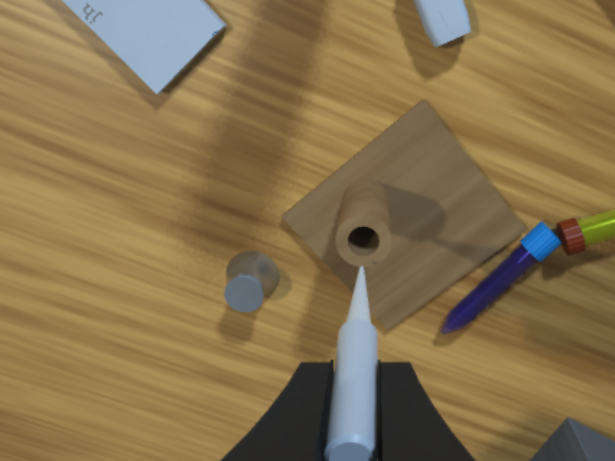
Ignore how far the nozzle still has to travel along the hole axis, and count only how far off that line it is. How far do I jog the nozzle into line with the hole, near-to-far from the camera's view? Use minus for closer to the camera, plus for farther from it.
-6.7 mm
